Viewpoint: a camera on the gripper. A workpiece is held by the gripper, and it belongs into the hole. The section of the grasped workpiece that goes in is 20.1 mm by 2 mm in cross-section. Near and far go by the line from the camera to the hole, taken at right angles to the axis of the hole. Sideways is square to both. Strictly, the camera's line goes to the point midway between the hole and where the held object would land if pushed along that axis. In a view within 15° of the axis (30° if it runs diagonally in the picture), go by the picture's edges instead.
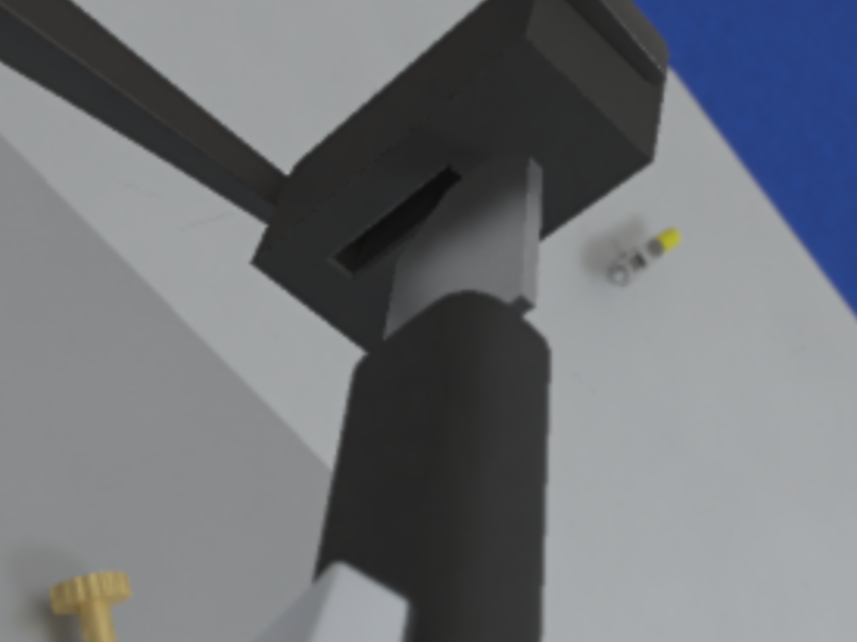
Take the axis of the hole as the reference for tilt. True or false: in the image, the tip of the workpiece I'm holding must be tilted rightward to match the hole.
True
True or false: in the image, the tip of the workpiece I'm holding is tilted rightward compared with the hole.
False
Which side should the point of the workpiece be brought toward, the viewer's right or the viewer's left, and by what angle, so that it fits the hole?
The viewer's right, 5.3°
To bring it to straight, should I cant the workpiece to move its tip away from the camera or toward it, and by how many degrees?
Tip toward the camera, 5.4°
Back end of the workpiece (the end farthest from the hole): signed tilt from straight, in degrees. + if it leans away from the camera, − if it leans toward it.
-5.4°
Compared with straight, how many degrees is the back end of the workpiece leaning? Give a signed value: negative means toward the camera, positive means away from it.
-5.4°
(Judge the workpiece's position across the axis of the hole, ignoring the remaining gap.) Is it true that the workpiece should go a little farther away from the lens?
Yes
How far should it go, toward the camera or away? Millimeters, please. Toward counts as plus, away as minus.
-11.0 mm
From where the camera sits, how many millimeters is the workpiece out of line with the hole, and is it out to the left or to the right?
6.3 mm, to the right
